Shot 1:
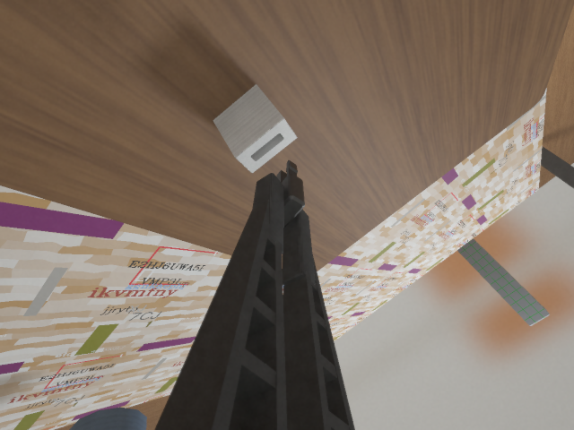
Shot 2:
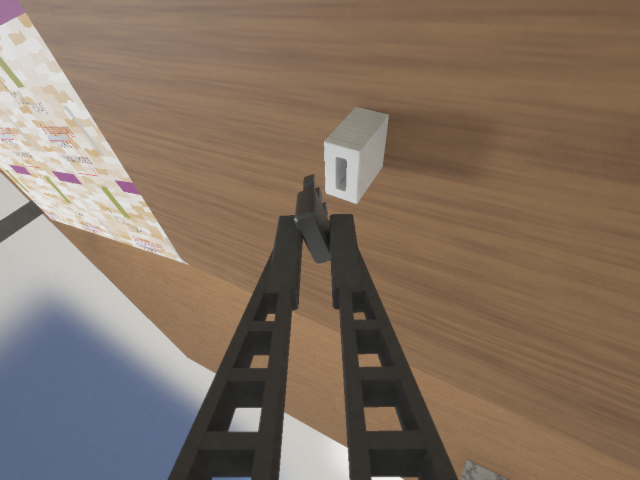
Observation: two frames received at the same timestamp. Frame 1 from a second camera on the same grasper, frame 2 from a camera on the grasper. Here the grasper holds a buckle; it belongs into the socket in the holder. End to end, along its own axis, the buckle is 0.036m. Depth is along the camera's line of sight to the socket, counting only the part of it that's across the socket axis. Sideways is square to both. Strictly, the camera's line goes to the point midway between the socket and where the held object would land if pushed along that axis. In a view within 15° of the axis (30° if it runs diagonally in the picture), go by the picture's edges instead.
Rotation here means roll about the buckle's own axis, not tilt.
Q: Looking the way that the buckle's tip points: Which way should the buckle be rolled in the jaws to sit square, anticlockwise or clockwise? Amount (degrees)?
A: 19.1° clockwise
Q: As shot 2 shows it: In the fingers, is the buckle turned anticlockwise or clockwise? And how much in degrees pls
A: 19.1° anticlockwise
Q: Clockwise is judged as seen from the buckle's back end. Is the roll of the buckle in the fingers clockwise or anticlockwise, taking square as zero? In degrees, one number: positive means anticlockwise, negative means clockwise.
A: 19.1
